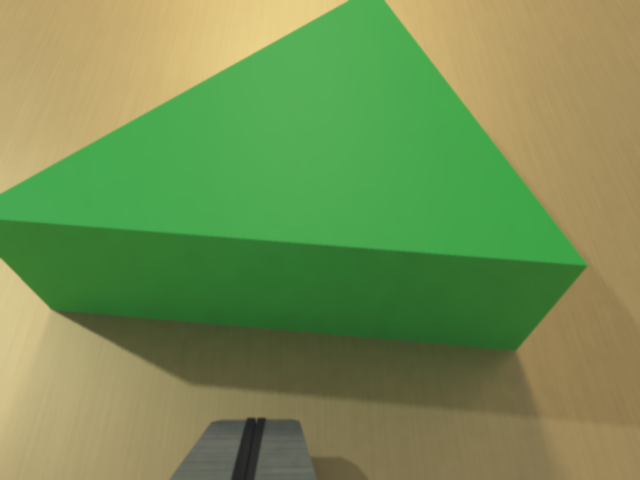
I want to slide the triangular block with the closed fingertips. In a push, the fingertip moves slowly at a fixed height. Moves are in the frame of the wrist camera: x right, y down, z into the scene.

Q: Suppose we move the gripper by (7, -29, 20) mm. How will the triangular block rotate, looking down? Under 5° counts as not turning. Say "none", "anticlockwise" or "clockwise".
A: none

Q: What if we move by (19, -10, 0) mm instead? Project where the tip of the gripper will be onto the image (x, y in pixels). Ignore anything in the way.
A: (370, 372)
